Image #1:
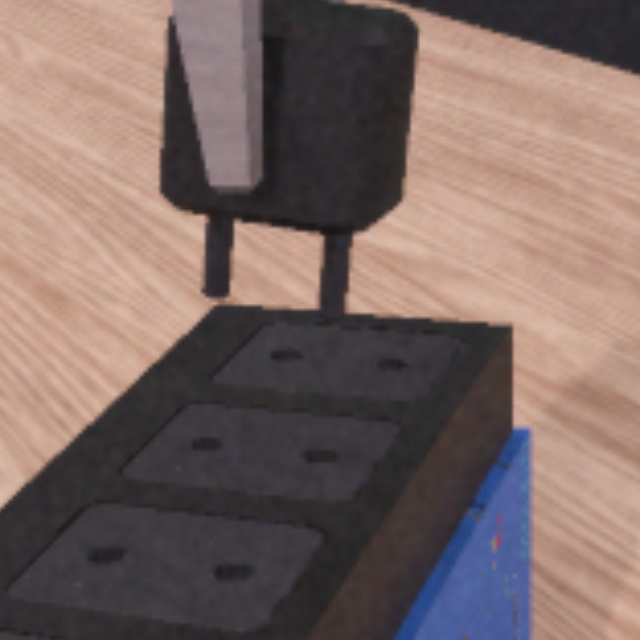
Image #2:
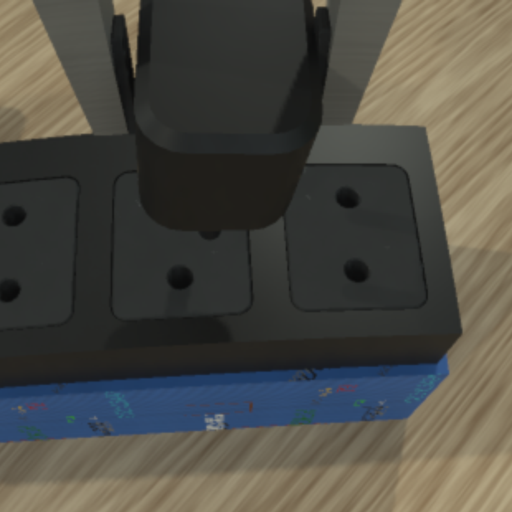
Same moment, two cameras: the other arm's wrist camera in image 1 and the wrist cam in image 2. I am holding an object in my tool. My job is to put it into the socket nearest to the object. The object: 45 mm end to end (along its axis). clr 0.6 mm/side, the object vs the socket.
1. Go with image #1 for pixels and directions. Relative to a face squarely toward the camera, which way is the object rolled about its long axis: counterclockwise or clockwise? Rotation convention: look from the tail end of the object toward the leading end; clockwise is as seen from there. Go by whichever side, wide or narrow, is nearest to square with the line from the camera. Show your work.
Across its leading end, its midline runs from [203, 293] to [344, 318]
Square to the camera, that would run from [198, 300] to [347, 311]
So it's rolled about 19° clockwise
Answer: clockwise
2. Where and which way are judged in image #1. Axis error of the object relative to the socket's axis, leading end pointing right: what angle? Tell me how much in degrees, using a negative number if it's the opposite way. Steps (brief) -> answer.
Leading end at [272, 306]
30 mm back along its center line: [287, 113]
If it were straight, that would be at [262, 115]
The difference has a component of 24.5 px right
At about 6.74 px/mm, that's 24.5 / 6.74 = 3.6 mm
Its tail end leans asin(3.6 / 30) = 7° that way, so its leading end points left
Answer: -7
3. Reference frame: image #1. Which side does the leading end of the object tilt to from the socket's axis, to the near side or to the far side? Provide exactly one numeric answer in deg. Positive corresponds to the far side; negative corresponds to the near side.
-2
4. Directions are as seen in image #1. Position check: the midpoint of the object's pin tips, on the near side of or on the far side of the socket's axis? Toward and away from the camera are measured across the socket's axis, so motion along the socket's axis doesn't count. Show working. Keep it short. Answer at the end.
Image #1: leading end at [272, 306], socket at [263, 448]
Image #2: leading end at [208, 186], socket at [180, 238]
Let g be the gap along the axis, d the offset away from image #1's camera, and s the offset to the right in image #1
s ≈ 2.6 mm
In image #1 it looks 21.8 mm out along the axis: 0.91 g + 0.41 d = 21.8
In image #2 it looks 6.6 mm across the axis (right is positive): 0.96 d + 0.27 s = 6.6
Solving: g = 21.2 mm, d = 6.1 mm
Answer: far side
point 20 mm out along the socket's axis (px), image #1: [256, 328]
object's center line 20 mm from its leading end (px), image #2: [215, 134]
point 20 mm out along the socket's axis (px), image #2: [174, 190]
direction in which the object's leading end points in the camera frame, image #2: [-0.19, 0.14, 0.97]
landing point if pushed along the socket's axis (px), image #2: [210, 238]
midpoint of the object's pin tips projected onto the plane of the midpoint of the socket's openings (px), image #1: [279, 431]
